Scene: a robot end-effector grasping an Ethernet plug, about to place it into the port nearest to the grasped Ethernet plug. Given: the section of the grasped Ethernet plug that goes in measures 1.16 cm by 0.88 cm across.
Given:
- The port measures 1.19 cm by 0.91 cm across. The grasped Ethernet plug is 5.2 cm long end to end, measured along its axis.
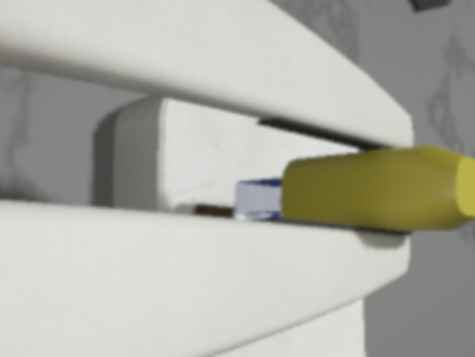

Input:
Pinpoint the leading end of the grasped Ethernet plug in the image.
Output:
(253, 200)
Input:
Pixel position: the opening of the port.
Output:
(215, 220)
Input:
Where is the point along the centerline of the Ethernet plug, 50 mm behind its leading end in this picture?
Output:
(462, 187)
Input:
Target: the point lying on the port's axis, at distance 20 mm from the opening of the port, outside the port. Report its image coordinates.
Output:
(282, 211)
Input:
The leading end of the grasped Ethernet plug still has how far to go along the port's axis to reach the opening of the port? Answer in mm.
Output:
12.1 mm
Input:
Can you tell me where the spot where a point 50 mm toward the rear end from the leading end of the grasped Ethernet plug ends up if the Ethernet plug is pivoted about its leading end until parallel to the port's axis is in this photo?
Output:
(467, 171)
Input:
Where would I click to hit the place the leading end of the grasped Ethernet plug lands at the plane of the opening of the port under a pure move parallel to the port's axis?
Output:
(214, 205)
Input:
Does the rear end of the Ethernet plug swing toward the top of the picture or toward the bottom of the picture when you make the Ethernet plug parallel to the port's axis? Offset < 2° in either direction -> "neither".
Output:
up
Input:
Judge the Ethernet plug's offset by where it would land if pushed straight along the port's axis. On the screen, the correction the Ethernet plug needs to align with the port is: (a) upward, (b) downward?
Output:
(b) downward
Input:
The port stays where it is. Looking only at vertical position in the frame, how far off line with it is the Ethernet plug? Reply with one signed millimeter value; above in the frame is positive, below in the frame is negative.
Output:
+3.2 mm
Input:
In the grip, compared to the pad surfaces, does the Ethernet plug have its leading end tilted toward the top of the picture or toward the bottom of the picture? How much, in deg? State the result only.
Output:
0°
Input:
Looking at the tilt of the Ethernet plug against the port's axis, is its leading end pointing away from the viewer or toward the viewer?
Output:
away
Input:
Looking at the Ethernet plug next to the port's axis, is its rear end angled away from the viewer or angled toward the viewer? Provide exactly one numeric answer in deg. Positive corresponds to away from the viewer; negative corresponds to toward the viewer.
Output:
-3
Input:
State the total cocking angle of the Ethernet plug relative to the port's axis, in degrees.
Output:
4°
